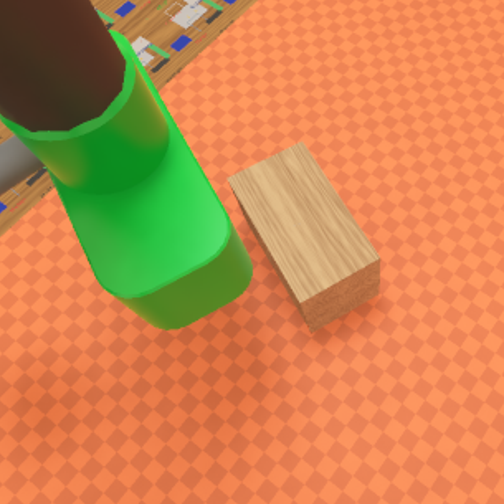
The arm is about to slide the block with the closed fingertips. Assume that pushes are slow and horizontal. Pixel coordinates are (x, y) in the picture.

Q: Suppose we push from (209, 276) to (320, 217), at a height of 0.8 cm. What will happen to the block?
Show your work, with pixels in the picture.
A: In the picture, it goes mostly right.
The center of mass is at (307, 239). Projected to the push's height, it's at (310, 253).
The push's line passes above the center of mass.
Pushing right, above the center of mass, turns it clockwise.
Answer: It slides, and turns clockwise by about 25° (seen from above).
